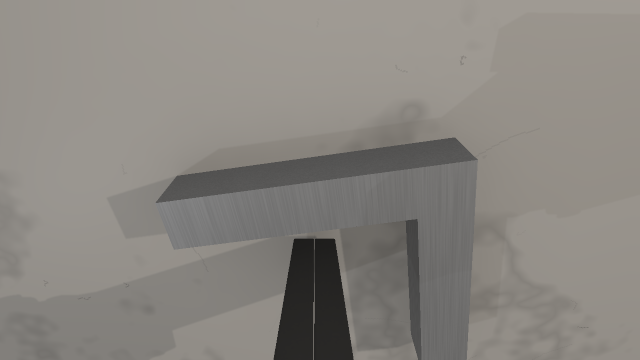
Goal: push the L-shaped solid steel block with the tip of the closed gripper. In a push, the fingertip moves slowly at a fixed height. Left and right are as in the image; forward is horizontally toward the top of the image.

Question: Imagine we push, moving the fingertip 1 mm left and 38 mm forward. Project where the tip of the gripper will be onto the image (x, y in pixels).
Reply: (311, 156)

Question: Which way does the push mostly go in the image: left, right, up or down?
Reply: up

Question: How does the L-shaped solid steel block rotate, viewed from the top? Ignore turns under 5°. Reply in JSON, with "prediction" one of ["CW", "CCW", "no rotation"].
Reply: {"prediction": "CW"}

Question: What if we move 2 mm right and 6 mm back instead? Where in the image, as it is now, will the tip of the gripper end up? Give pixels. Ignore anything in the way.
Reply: (321, 278)

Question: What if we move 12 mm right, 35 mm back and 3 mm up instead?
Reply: (347, 345)

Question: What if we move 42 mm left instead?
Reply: (186, 264)
